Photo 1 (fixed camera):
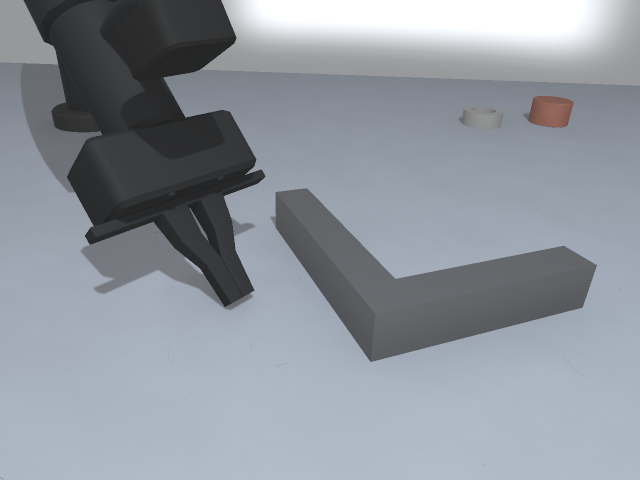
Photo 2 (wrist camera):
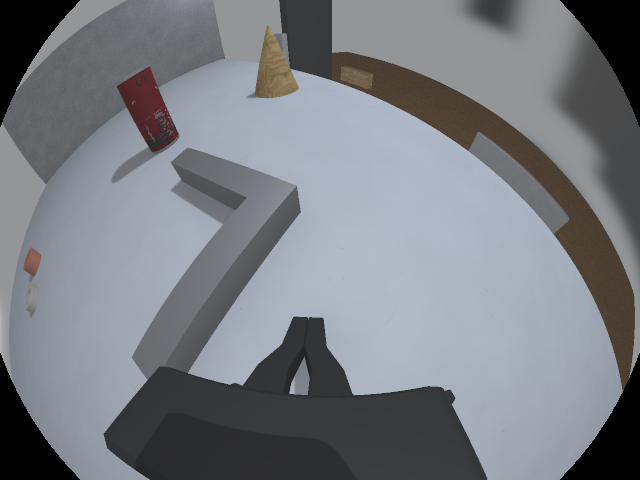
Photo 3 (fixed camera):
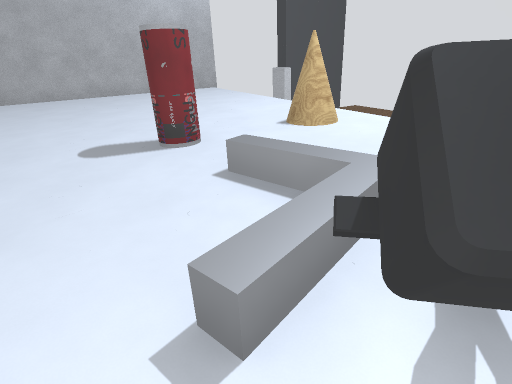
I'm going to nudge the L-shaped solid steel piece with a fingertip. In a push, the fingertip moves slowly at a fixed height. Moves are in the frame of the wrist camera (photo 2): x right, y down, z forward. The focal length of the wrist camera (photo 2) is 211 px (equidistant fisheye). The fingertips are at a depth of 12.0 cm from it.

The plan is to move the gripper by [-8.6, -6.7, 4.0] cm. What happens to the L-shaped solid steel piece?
It slides along with almost no turn.
